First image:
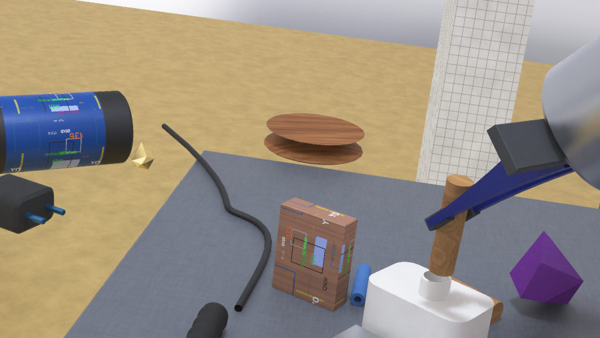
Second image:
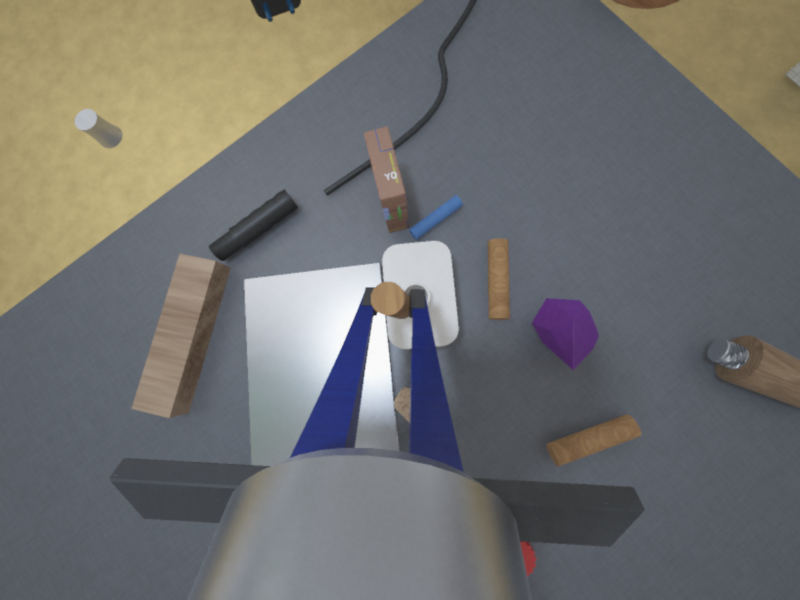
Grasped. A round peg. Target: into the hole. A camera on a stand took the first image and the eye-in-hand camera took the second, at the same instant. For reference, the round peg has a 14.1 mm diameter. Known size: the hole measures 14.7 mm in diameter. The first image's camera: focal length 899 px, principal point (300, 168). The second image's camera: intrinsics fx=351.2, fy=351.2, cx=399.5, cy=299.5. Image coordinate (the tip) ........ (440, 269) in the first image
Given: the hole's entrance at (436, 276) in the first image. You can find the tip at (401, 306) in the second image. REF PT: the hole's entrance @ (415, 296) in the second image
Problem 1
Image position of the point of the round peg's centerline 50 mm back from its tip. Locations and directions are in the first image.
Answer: (458, 188)
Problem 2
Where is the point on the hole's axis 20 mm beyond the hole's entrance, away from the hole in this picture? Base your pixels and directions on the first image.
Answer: (442, 244)
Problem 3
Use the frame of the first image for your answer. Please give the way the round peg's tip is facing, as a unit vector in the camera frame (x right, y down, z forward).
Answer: [-0.12, 0.90, 0.42]
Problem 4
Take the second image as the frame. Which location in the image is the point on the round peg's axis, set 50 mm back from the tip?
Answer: (389, 299)
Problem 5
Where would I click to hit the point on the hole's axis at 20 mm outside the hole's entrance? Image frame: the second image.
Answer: (415, 290)
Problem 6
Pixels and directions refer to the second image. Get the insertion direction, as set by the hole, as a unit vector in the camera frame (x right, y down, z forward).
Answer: [0.06, 0.15, 0.99]
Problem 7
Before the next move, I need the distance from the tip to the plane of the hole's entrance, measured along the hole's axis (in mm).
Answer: 9.7 mm
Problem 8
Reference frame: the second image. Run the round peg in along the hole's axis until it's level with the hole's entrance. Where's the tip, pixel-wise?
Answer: (402, 308)
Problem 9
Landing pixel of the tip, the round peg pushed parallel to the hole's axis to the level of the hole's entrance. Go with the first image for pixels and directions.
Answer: (438, 285)
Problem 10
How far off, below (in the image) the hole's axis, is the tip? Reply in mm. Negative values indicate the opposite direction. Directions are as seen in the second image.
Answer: 7.2
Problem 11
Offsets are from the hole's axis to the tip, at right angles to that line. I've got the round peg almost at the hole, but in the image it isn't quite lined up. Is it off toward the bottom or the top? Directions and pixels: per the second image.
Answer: bottom
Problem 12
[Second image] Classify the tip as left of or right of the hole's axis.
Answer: Left
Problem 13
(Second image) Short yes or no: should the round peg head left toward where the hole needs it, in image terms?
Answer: No
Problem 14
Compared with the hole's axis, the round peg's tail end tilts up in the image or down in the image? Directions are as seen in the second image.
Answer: Down
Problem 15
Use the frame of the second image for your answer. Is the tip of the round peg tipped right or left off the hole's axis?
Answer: Right
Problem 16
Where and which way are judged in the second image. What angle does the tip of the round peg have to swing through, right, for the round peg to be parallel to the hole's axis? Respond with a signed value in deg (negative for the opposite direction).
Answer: -3
